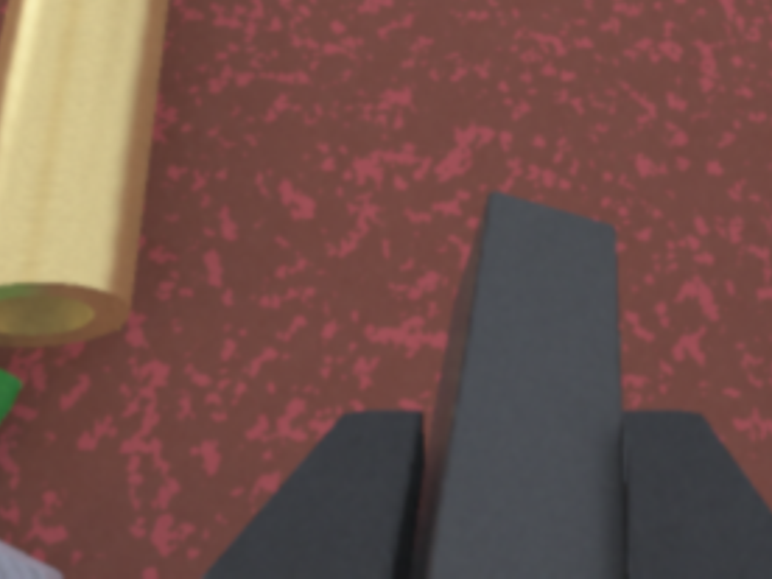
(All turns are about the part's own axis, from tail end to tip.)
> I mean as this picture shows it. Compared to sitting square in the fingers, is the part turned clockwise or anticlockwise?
clockwise
